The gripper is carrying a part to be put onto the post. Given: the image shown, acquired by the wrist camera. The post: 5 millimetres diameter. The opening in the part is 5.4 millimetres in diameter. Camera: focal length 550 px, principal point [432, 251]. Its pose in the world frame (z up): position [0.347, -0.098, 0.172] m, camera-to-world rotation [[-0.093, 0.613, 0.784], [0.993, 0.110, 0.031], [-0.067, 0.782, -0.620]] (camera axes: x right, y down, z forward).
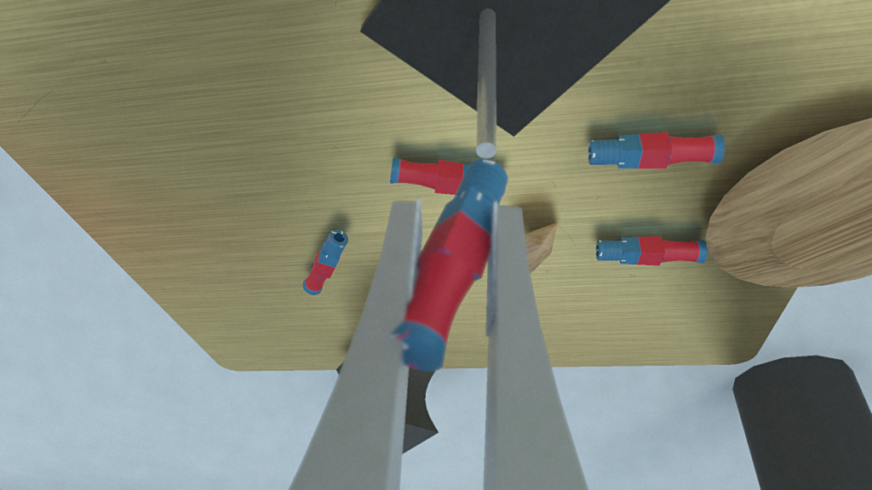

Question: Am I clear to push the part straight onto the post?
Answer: No. Swing the part's tail end 15° right, pivoting on its leading end. Move the part 4 mm farther from the camera. Then slide it straight on.
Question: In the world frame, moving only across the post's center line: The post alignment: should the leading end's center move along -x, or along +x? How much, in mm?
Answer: +x, 4 mm
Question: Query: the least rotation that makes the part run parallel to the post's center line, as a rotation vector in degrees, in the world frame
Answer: [-16, -1, 0]
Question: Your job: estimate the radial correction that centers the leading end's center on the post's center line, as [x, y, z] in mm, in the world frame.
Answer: [4.1, 0.3, 0.0]
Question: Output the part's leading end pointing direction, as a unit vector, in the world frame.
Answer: [-0.01, 0.27, -0.96]
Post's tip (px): [486, 150]
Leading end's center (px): [487, 175]
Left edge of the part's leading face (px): [467, 171]
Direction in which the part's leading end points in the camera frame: [0.33, -0.73, 0.59]
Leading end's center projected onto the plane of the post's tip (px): [487, 137]
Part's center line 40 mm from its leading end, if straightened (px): [486, 330]
